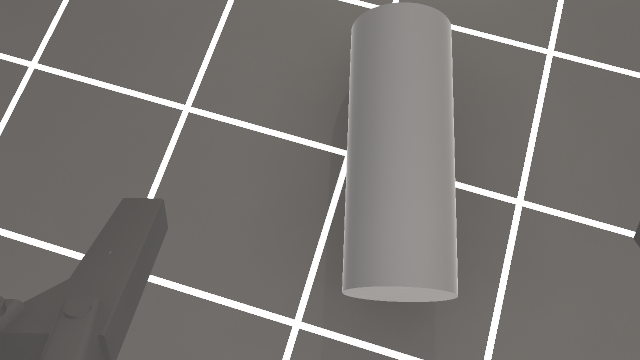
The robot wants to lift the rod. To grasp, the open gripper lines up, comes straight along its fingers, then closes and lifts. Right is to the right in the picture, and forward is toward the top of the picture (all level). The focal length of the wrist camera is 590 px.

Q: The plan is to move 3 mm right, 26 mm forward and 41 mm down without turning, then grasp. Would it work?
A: Yes.

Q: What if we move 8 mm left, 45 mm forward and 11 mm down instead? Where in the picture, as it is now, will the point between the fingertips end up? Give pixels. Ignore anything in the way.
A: [361, 68]

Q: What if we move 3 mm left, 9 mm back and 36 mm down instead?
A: [376, 279]

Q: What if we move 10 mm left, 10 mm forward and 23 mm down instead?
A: [353, 206]

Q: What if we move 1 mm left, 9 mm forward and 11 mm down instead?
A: [392, 196]

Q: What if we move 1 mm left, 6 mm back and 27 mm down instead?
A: [387, 266]

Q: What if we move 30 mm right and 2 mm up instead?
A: [530, 218]

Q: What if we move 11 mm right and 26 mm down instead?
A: [427, 243]
